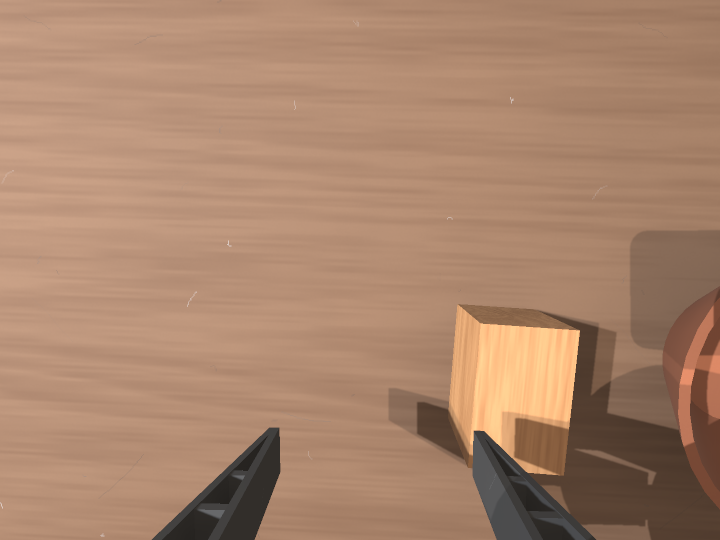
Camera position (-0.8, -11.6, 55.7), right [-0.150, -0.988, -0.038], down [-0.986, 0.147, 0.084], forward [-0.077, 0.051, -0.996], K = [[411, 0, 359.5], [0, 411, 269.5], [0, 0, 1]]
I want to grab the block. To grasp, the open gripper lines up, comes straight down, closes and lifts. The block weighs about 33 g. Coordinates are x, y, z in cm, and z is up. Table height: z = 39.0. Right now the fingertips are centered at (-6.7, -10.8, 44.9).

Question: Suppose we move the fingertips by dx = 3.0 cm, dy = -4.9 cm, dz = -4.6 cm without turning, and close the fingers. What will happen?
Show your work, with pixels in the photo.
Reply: Open fingertips: (422, 294) and (565, 295)
Their height above the table: 1.3 cm
Way in: clear.
The fingers overlap it by 2.5 cm from their tips.
They only catch its edge, so the first finger pushes it aside.
Answer: A finger catches its edge, and pushes it aside.

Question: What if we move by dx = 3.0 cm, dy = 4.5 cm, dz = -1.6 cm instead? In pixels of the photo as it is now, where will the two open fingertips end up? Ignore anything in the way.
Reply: (134, 352) and (302, 353)

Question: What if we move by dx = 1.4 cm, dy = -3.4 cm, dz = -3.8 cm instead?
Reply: (389, 346) and (538, 347)
